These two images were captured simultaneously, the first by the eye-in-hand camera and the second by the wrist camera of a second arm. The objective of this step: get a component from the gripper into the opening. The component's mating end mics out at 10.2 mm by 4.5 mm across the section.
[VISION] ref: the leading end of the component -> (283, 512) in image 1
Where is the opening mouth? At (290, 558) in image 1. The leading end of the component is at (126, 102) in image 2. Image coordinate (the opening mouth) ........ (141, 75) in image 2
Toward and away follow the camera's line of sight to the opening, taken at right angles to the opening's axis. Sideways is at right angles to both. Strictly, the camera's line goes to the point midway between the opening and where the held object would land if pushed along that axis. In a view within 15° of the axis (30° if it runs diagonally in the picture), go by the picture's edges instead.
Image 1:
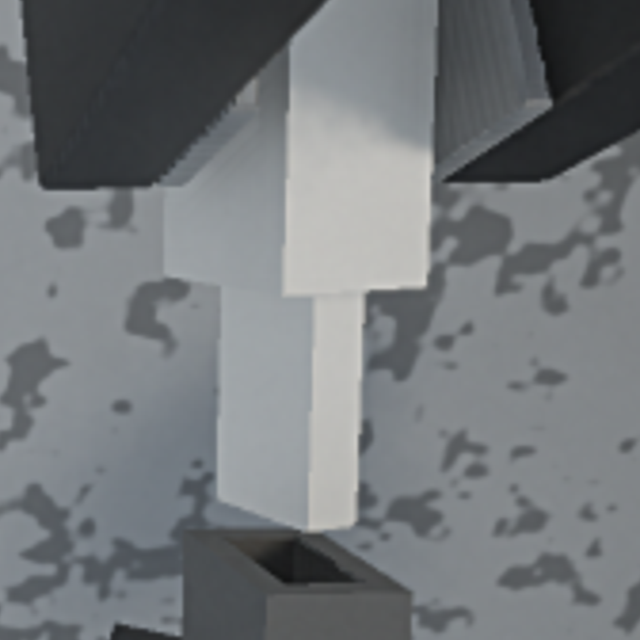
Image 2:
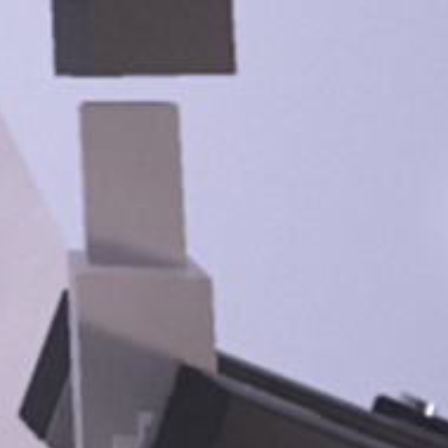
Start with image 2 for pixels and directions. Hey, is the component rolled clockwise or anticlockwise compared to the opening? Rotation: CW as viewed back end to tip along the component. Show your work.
Across its tip, its midline runs from (81, 102) to (172, 102)
Matched to the opening, that would run from (85, 103) to (168, 101)
So it's rolled about 18° anticlockwise
=> Anticlockwise
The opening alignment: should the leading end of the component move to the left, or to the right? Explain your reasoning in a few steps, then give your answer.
Tip at (126, 102), opening at (141, 75)
Gap along the axis ≈ 3.0 mm
Pushed straight in, it lands at (125, 76)
Its miss has a component of 15.7 px to the left
Scale that way ≈ 9.45 px/mm
Offset = 15.7 / 9.45 = 1.7 mm
=> Right
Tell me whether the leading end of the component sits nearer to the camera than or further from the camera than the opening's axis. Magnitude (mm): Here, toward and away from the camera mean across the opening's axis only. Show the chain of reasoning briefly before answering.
Image 2: tip at (126, 102), opening at (141, 75)
Image 1: tip at (283, 512), opening at (290, 558)
Let g be the gap along the axis, d the offset away from image 2's camera, and s the offset to the right in image 2
s ≈ -1.7 mm
In image 2 it looks 3.0 mm out along the axis: 1.0 g - 0.02 d = 3.0
In image 1 it looks -0.6 mm across the axis (right is positive): -0.66 d + 0.76 s = -0.6
Solving: g = 3.0 mm, d = -1.0 mm
=> 1.0 mm nearer
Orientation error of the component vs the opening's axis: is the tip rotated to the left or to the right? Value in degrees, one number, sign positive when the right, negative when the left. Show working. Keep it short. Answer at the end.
Tip at (126, 102)
30 mm back along its center line: (138, 369)
If it were straight, that would be at (139, 369)
The difference has a component of 0.7 px to the left
At about 9.73 px/mm, that's 0.7 / 9.73 = 0.1 mm
Its back end leans asin(0.1 / 30) = 0° that way
=> 0
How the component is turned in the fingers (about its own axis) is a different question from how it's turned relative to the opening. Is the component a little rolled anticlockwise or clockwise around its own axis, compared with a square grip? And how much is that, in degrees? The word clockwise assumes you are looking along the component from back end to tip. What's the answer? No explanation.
18° anticlockwise
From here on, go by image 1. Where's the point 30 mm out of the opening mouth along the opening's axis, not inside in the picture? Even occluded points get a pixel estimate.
(301, 167)
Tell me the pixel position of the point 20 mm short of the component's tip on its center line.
(290, 257)
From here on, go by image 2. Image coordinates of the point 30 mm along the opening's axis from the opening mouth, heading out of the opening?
(154, 341)
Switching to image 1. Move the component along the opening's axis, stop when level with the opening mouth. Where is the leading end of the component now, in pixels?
(282, 550)
